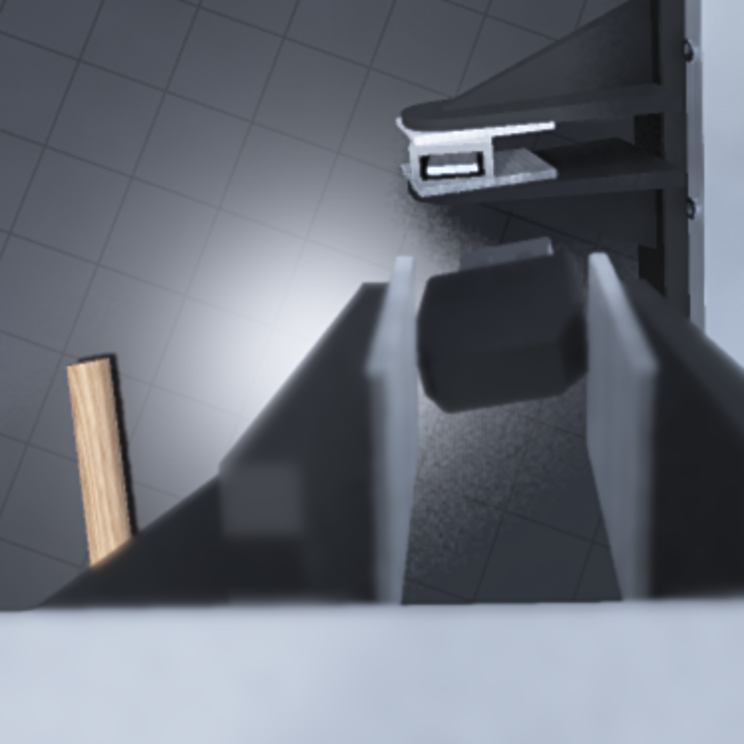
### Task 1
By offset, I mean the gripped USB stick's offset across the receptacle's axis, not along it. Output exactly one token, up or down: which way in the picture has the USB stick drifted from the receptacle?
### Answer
up
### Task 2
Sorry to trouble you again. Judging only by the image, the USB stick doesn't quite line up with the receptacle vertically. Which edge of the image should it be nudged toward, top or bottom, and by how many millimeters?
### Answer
Bottom, 1.6 mm
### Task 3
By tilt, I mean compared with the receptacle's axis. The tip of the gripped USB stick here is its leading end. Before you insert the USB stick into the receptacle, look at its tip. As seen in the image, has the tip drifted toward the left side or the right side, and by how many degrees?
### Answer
The right side, 4 degrees
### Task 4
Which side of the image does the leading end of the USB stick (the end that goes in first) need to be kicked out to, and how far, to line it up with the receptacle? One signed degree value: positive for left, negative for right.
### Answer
4°
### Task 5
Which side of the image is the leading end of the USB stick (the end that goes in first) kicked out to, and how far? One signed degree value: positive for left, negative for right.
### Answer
-4°
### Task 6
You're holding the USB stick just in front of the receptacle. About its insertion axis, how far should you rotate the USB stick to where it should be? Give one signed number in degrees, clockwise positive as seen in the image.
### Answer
+8°
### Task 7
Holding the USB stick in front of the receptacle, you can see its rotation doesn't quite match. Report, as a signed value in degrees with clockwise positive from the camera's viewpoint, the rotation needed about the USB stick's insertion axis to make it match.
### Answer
+8 degrees
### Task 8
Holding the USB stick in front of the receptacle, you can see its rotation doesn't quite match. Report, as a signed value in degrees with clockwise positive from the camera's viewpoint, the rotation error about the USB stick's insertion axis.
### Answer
-8 degrees
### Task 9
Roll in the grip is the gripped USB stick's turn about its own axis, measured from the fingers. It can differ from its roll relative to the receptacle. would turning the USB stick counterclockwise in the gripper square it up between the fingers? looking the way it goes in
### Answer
no
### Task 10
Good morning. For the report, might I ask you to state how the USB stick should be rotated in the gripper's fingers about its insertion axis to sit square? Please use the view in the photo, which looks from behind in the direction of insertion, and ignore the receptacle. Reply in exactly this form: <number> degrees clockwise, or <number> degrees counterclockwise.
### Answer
12 degrees clockwise
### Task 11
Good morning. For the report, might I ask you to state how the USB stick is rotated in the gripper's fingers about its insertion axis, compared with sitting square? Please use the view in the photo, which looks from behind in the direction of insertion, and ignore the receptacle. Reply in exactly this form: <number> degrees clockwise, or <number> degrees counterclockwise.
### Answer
12 degrees counterclockwise
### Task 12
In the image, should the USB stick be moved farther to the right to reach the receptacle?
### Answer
No
